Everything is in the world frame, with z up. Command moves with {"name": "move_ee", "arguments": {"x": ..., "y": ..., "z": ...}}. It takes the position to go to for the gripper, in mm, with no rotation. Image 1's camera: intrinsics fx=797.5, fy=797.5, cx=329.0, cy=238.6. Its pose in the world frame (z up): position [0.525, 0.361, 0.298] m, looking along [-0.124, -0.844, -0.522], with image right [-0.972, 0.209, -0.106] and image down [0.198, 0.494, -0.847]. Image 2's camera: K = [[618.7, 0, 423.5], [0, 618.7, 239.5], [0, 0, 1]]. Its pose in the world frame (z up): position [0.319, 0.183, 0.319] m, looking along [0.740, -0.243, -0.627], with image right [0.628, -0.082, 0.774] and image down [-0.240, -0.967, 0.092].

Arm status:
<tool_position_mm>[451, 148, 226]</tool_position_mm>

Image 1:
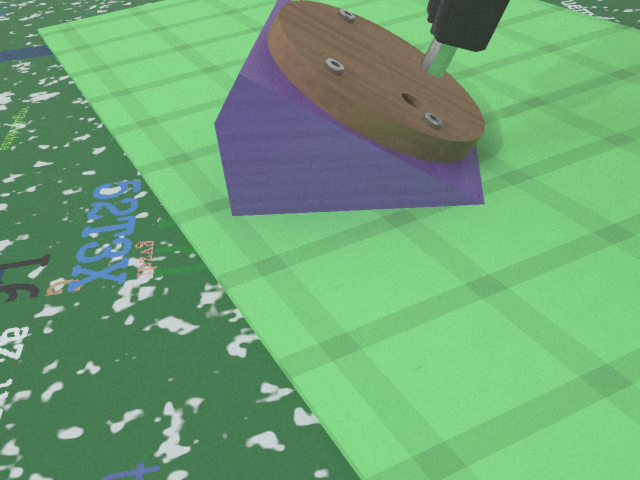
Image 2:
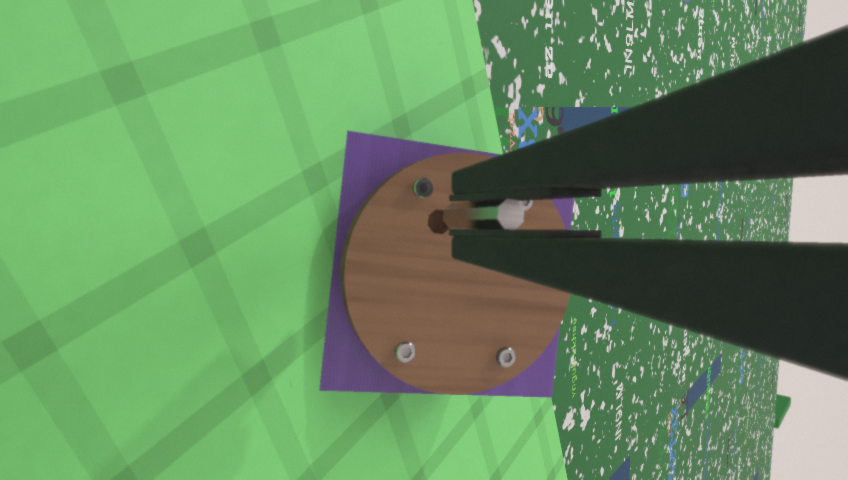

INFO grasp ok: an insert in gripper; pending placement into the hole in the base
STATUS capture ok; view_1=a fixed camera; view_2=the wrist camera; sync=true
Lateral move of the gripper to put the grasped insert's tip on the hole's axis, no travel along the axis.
{"name": "move_ee", "arguments": {"x": 450, "y": 146, "z": 226}}
